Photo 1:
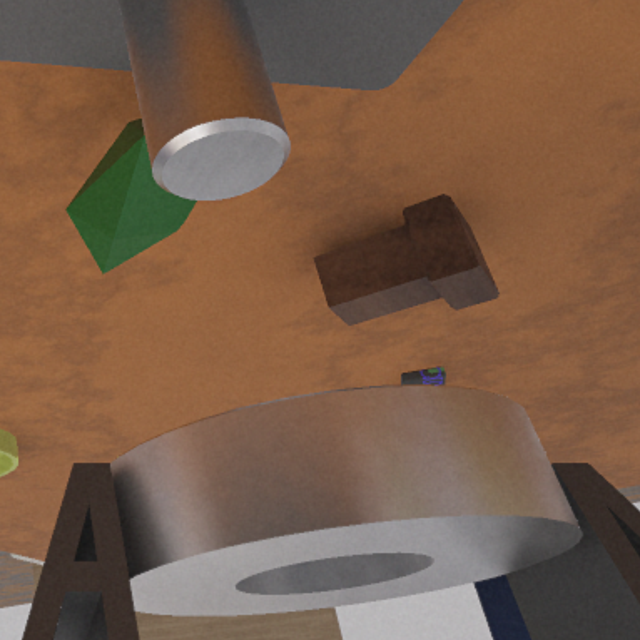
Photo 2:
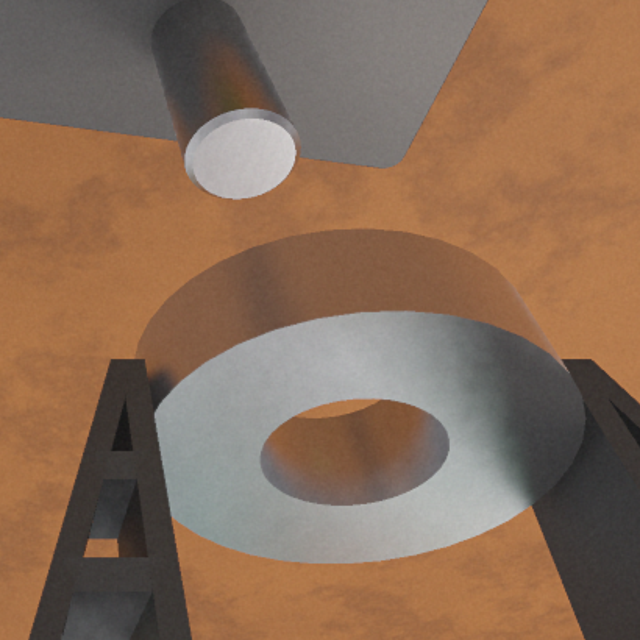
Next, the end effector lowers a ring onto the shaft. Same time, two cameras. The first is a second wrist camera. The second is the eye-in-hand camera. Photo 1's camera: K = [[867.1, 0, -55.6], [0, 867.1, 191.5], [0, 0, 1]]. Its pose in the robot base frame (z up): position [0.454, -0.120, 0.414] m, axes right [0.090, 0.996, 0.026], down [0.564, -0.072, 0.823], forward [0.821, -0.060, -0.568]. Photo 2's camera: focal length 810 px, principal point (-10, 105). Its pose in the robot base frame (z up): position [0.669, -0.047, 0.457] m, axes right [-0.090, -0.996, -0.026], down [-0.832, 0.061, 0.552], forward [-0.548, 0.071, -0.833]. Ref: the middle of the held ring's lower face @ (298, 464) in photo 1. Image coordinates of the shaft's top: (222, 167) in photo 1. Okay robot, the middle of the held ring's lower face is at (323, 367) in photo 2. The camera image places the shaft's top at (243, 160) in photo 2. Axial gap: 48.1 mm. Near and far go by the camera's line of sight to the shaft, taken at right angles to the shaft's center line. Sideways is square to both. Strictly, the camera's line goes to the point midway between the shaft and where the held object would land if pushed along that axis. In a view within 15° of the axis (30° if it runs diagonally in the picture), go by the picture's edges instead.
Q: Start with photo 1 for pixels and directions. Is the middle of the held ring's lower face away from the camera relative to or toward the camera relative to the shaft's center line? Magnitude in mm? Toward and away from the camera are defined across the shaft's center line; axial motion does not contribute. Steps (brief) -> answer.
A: Photo 1: leading end at (298, 464), shaft at (222, 167)
Photo 2: leading end at (323, 367), shaft at (243, 160)
Let g be the gap along the axis, d the offset away from photo 1's camera, and s the offset to the right in photo 1
s ≈ 0.1 mm
In photo 1 it looks 40.0 mm out along the axis: 0.83 g + 0.55 d = 40.0
In photo 2 it looks 31.1 mm out along the axis: 0.64 g - 0.77 d - 0.04 s = 31.1
Solving: g = 48.3 mm, d = -0.2 mm
So: Toward, 0.2 mm
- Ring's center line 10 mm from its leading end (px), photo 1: (322, 544)
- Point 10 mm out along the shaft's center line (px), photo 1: (235, 219)
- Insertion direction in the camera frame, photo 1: [-0.03, -0.82, 0.57]
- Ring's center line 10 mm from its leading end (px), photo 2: (344, 430)
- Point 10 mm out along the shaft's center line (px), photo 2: (256, 193)
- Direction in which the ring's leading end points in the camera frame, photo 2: [0.06, -0.56, 0.83]
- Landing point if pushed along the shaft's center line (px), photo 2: (243, 160)
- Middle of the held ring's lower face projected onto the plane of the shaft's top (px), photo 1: (222, 166)
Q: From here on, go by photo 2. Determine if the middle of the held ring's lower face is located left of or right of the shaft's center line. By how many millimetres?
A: Left, 0.1 mm
